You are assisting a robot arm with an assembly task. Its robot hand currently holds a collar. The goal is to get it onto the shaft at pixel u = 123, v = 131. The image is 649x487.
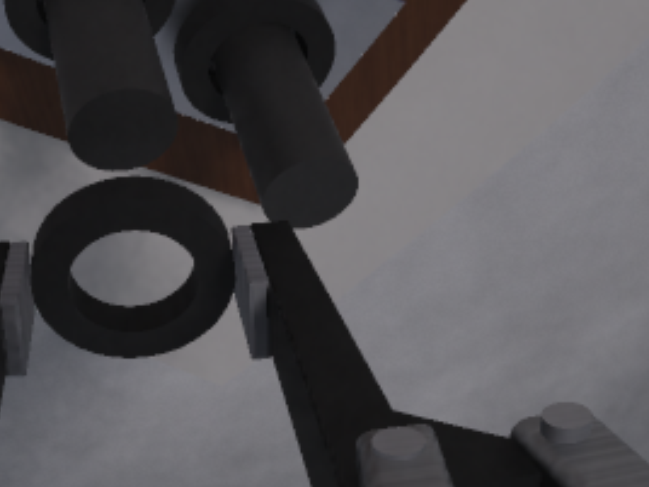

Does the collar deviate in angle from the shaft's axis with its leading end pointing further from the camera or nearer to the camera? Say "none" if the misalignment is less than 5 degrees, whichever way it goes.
further

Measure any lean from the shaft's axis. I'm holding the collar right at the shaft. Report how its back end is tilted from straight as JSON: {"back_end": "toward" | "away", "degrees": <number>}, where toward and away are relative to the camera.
{"back_end": "toward", "degrees": 13}

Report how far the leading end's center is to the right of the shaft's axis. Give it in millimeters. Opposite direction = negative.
-2.7

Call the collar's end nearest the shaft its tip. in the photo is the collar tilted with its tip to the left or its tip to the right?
right

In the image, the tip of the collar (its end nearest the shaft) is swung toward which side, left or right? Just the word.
right

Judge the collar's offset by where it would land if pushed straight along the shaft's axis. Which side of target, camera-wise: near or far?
Far.
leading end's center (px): (131, 257)
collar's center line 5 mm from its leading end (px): (133, 280)
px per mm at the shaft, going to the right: 7.5
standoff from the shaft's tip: 9.4 mm
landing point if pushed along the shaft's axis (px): (120, 208)
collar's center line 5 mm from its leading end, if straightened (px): (137, 285)
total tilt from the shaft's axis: 14 degrees
